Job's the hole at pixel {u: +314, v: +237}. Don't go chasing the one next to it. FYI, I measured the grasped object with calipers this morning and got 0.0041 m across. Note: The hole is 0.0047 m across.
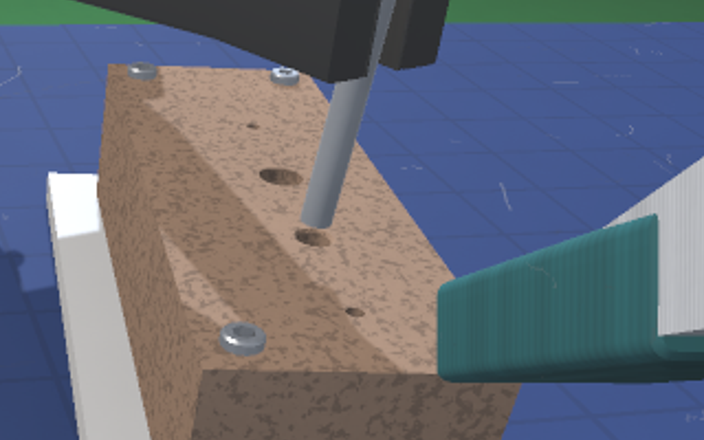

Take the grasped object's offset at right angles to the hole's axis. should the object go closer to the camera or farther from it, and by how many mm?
farther from the camera, 7.7 mm
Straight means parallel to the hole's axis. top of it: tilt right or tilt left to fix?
left
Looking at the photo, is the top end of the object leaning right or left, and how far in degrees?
Right, 3°
